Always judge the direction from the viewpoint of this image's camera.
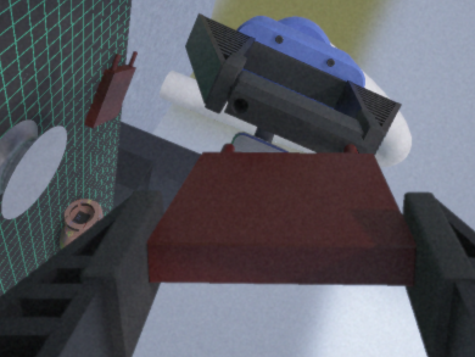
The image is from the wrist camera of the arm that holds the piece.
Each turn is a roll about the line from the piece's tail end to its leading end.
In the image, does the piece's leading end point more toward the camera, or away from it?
away

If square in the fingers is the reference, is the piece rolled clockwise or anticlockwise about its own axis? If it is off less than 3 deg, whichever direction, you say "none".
none
